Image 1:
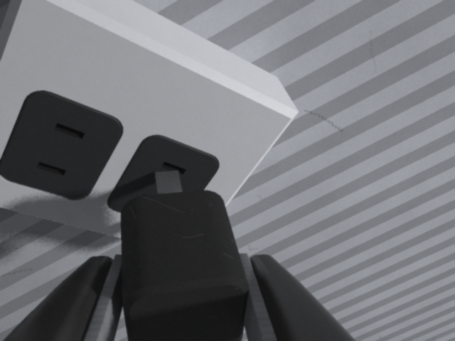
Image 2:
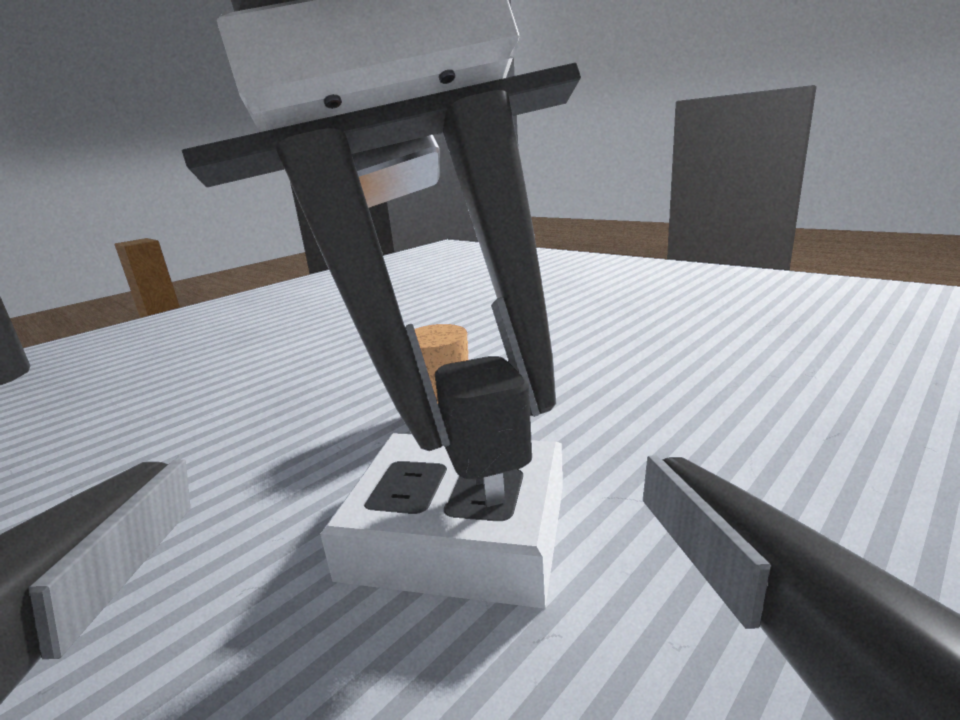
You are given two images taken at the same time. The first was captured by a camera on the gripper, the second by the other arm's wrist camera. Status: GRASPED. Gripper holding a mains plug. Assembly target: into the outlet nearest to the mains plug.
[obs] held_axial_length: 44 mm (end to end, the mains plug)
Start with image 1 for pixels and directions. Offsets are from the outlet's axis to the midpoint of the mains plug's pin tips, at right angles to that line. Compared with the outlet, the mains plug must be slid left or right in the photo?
Left
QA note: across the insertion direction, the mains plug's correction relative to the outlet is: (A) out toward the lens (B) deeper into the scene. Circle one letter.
A
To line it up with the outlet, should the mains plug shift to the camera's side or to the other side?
the camera's side
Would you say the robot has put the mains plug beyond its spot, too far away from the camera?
Yes
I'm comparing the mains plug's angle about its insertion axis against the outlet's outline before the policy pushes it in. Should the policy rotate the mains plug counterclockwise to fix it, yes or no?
No.
